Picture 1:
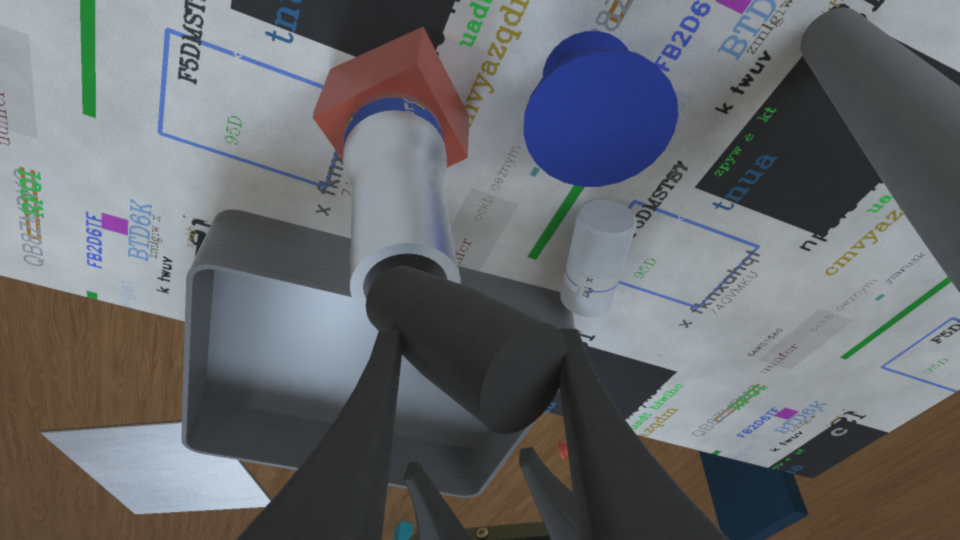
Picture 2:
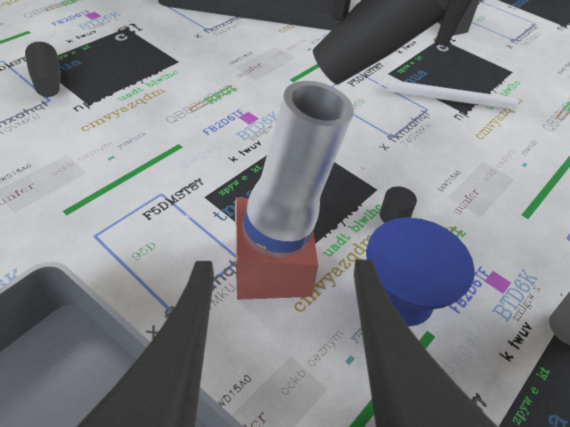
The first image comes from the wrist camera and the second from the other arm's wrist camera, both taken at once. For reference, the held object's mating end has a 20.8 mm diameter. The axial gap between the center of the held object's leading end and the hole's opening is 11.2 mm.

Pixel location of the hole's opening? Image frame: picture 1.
(406, 286)
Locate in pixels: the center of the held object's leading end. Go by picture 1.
(396, 298)
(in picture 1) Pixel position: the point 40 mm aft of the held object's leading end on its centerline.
(514, 372)
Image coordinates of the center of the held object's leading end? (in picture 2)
(326, 66)
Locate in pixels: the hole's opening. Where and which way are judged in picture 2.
(319, 102)
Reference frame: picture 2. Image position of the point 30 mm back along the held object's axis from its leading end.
(395, 12)
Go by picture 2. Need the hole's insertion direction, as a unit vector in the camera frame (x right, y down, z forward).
[-0.22, 0.65, 0.73]
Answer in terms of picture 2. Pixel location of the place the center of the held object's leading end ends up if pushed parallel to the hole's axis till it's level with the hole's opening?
(318, 91)
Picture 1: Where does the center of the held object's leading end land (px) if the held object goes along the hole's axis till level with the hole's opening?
(394, 267)
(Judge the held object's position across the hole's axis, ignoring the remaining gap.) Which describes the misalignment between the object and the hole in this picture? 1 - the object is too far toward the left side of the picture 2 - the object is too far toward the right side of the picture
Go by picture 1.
1
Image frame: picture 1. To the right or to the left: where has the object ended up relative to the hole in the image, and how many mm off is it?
To the left, 3 mm
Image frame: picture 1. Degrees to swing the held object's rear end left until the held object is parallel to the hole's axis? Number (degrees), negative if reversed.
32
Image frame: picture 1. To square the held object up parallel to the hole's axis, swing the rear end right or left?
Left
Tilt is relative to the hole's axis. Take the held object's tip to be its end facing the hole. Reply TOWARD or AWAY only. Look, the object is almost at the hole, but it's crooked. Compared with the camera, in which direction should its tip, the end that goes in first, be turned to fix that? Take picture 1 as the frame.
TOWARD
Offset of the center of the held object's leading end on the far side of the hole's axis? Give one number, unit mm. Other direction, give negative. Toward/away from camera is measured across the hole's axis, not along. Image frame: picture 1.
-6
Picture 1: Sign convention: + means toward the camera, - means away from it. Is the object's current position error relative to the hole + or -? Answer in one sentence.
The error is +.
